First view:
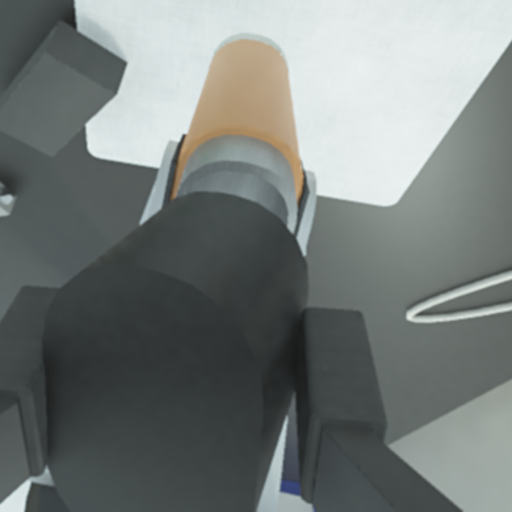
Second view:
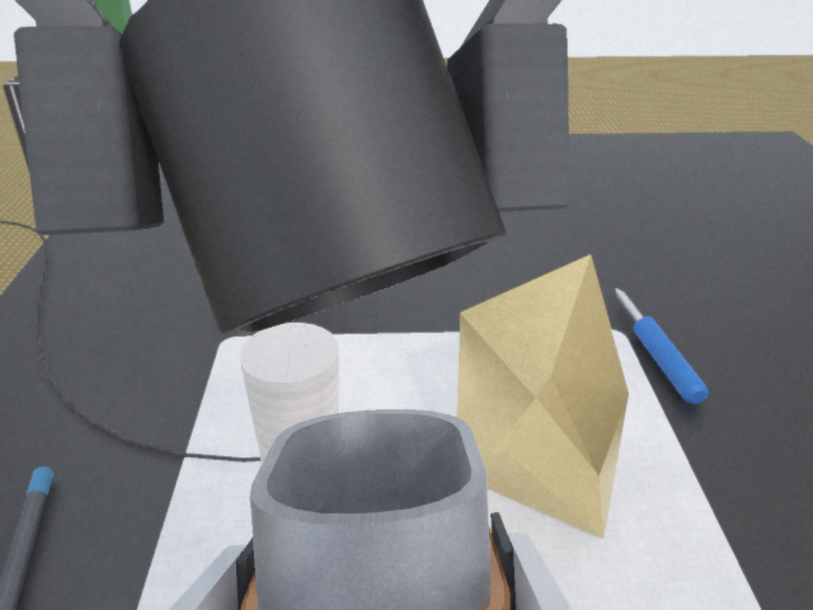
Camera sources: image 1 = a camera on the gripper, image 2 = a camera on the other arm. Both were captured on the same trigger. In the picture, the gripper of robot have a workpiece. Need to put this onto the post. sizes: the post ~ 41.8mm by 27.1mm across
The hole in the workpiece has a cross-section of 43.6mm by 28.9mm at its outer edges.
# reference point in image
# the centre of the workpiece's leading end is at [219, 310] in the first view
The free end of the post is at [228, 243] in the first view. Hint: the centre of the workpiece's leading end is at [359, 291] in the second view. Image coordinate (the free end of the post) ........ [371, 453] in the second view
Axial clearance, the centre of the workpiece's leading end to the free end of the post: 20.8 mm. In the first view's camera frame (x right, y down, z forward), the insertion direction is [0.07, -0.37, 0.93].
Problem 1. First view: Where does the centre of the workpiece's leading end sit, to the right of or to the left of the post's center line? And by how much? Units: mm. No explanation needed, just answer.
0 mm
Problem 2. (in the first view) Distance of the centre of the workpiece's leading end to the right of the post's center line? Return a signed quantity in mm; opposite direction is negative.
0
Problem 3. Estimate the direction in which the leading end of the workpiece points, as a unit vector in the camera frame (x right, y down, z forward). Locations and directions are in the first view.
[0.33, -0.19, 0.92]
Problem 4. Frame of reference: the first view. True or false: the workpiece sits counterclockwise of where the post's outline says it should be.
True.
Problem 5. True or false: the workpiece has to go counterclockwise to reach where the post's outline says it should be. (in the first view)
False.
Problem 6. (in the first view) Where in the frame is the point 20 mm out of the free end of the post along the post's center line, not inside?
[221, 304]
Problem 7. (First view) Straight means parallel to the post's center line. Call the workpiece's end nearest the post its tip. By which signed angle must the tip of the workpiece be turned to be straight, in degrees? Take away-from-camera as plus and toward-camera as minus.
-9°
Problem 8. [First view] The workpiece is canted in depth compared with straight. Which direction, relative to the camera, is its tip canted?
Away from the camera
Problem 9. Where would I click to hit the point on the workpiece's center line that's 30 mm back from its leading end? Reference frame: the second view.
[278, 61]
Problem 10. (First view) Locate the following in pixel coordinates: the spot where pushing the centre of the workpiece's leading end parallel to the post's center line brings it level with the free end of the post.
[226, 246]
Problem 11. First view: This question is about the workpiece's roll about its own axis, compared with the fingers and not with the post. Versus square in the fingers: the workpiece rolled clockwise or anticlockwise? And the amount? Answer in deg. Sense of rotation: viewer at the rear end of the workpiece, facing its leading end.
clockwise, 1 degree
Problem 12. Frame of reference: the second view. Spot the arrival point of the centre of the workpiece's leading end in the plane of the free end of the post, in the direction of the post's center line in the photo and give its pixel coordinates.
[368, 455]
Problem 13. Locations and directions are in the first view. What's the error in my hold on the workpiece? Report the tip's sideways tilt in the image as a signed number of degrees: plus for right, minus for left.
16°
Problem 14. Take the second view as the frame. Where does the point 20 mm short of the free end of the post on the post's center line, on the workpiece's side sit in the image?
[362, 297]
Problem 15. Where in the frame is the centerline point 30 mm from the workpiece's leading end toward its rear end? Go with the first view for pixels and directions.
[147, 419]
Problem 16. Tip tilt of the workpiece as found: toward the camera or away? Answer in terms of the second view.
As found, the tip is tilted 8° toward the camera.
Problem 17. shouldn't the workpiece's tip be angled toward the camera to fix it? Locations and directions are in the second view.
no
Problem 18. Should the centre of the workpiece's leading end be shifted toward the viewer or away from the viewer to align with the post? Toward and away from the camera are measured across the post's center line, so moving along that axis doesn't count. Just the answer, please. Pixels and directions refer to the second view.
away
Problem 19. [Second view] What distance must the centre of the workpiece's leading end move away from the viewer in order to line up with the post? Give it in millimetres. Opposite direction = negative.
1
